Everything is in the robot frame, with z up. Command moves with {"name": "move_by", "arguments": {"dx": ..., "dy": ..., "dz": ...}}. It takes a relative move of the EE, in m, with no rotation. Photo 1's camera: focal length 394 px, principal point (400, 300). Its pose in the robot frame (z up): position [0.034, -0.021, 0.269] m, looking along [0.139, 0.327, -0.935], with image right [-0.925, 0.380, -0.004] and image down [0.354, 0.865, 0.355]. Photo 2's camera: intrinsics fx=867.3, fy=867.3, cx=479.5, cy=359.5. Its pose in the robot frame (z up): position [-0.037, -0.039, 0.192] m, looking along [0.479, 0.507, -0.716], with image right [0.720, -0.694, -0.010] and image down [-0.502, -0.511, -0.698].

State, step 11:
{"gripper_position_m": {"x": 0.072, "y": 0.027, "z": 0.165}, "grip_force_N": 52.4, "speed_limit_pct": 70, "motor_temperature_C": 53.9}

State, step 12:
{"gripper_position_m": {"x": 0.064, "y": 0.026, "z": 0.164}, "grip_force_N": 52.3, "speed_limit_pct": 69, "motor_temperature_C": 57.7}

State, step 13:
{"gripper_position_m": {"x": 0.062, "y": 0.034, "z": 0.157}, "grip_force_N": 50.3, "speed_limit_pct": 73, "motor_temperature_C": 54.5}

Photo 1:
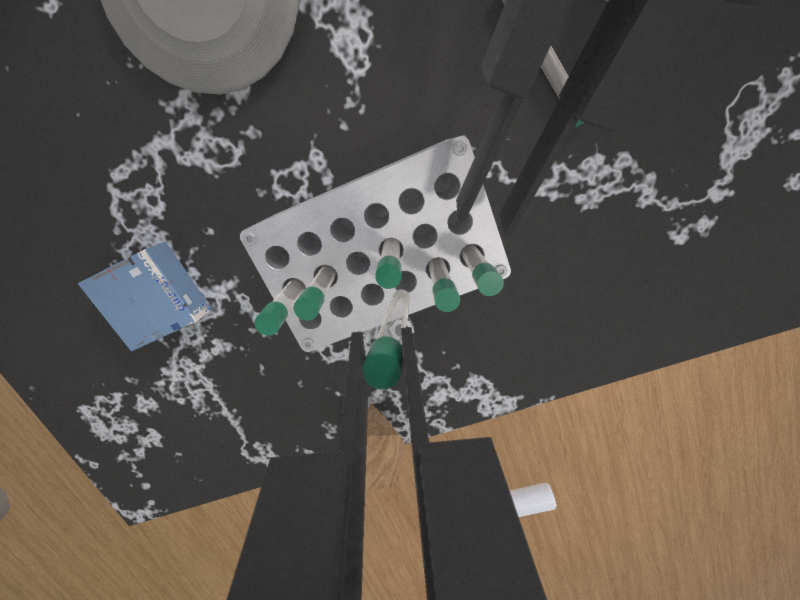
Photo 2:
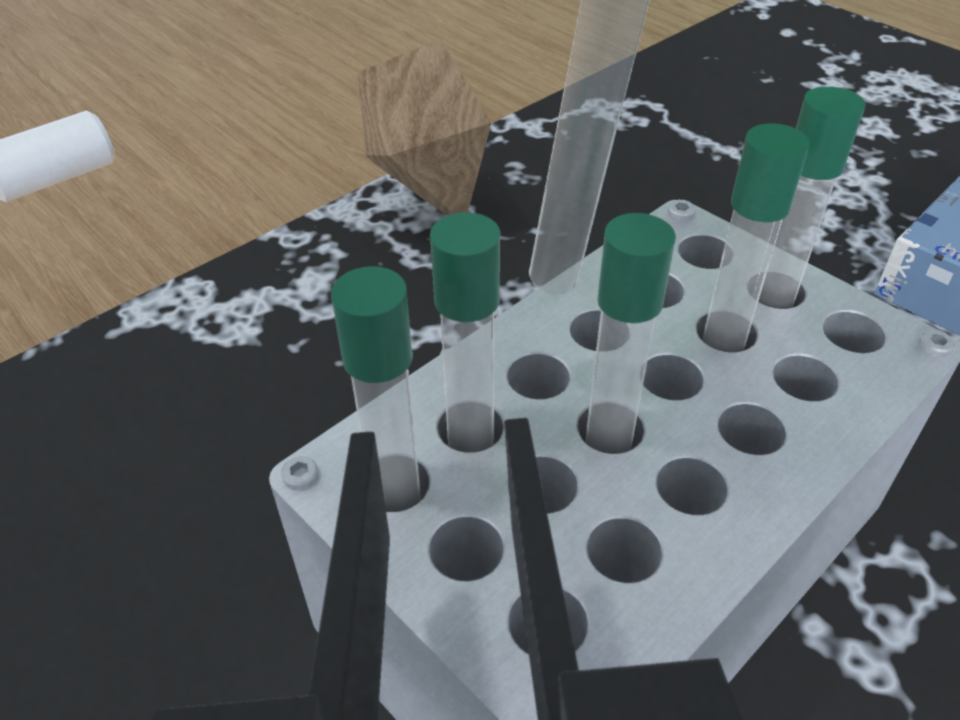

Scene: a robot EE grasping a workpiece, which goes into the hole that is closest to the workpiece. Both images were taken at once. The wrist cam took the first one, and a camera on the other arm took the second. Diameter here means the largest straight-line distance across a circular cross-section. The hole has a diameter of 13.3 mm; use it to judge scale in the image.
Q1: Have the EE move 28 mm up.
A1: {"name": "move_by", "arguments": {"dx": 0.000, "dy": 0.000, "dz": 0.028}}
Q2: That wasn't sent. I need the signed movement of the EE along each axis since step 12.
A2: {"x": -0.002, "y": 0.008, "z": -0.007}
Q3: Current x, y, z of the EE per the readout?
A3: {"x": 0.062, "y": 0.034, "z": 0.157}
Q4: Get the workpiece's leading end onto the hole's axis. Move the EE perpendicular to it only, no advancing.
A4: {"name": "move_by", "arguments": {"dx": -0.002, "dy": 0.001, "dz": 0.000}}
